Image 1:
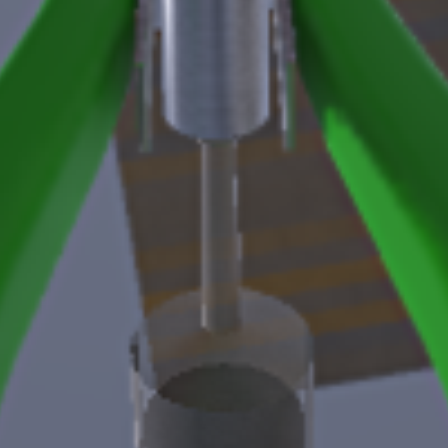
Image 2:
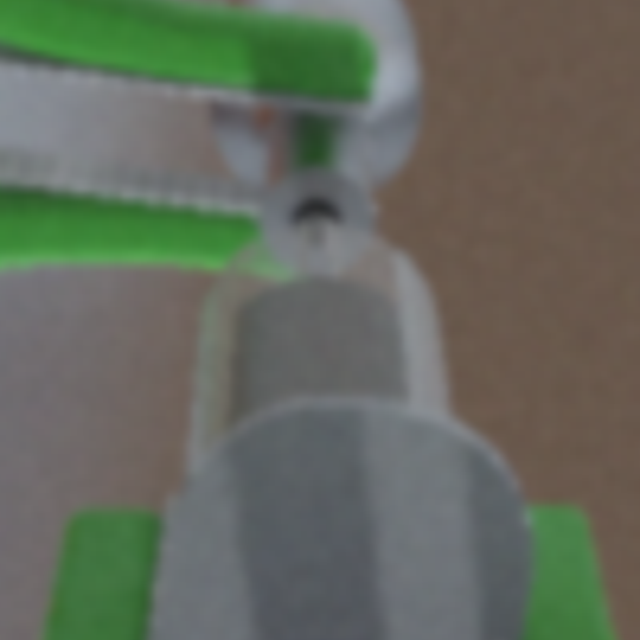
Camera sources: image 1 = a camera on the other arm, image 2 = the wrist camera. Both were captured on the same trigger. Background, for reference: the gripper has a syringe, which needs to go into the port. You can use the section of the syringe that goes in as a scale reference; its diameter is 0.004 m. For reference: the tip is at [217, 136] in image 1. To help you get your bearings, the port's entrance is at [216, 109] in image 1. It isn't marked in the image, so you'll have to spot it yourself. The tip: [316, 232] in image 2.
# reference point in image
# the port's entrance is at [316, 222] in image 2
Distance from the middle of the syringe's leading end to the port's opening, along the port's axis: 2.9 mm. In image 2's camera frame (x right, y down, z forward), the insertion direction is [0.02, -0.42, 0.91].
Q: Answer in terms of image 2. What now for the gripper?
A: It's lined up and straight, so guide it straight in.
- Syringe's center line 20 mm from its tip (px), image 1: [221, 309]
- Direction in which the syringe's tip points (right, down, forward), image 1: [-0.03, -0.91, -0.41]
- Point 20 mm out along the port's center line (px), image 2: [317, 303]
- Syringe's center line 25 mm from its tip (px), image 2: [319, 338]
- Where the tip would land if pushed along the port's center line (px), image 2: [316, 221]
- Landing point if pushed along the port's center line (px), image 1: [216, 109]
